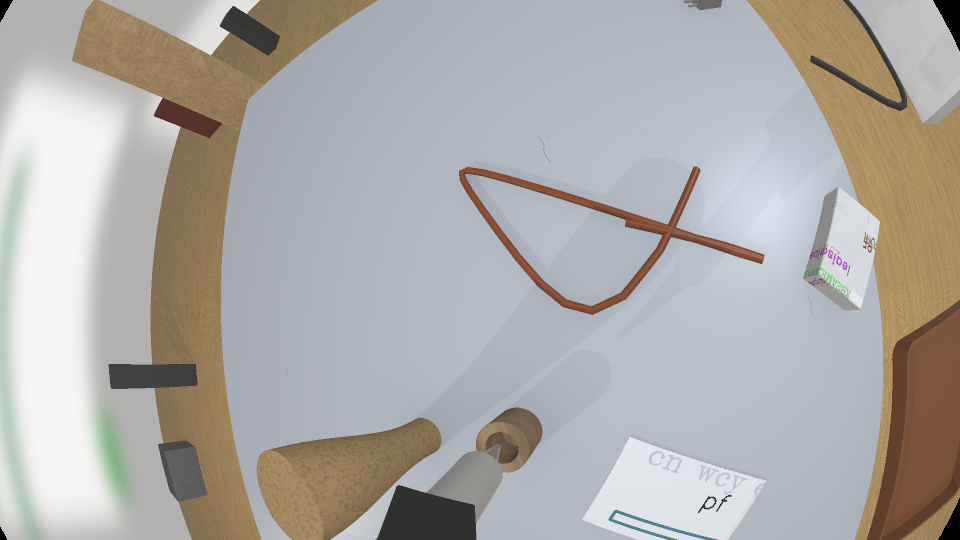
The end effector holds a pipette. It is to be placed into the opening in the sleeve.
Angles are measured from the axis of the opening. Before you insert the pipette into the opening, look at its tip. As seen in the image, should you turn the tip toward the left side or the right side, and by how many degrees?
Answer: The right side, 5 degrees
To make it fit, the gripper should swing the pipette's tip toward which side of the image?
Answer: Right
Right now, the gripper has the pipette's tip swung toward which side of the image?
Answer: Left
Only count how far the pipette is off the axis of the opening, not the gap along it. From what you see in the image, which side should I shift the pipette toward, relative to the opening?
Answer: The left
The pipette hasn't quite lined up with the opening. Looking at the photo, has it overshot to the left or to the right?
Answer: It has overshot to the right.
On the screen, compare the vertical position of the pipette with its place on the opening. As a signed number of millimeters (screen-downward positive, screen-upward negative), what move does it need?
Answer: +5.3 mm
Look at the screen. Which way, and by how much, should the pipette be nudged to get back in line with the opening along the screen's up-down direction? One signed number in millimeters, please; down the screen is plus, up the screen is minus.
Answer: +5.3 mm
